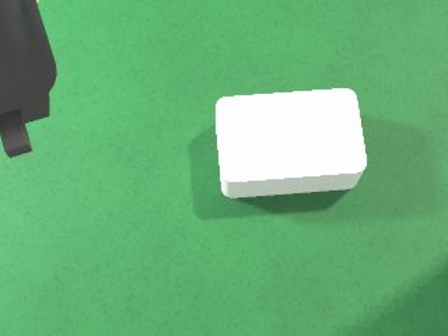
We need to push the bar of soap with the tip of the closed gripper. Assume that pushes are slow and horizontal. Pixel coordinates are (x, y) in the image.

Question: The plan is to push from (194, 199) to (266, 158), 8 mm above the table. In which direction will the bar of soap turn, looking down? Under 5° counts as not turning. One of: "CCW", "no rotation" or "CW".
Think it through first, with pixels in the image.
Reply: In the image, it goes mostly right.
The center of mass is at (288, 143). Projected to the push's height, it's at (287, 147).
The push's line passes through the center of mass.
Pushing right, through the center of mass, slides it with almost no turn.
Answer: no rotation
